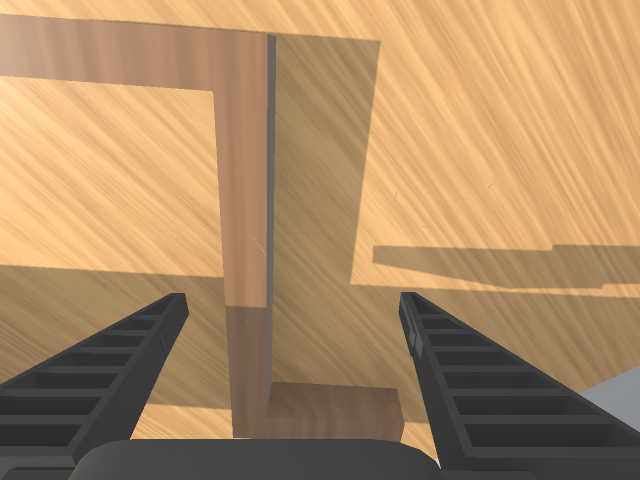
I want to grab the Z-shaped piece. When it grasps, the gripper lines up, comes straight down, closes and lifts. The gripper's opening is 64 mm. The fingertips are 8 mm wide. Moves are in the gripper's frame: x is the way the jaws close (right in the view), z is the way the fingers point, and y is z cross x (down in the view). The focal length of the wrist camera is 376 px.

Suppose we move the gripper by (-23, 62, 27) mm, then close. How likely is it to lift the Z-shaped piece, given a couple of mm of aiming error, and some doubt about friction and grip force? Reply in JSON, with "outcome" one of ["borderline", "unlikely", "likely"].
{"outcome": "likely"}

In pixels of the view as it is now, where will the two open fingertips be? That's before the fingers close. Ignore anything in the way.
(180, 381) and (325, 380)

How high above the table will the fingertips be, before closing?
13 mm

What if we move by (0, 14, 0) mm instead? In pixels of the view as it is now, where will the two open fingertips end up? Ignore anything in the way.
(195, 339) and (396, 338)
